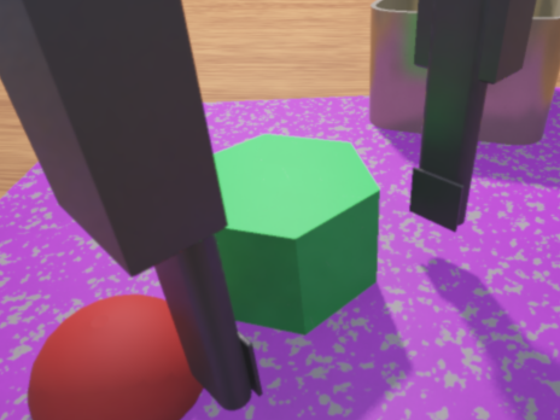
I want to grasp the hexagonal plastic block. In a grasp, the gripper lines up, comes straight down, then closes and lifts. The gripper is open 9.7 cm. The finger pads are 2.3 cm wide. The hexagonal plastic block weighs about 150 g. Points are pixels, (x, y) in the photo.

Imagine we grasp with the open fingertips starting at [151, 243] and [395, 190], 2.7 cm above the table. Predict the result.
It's held firmly, and lifts cleanly.
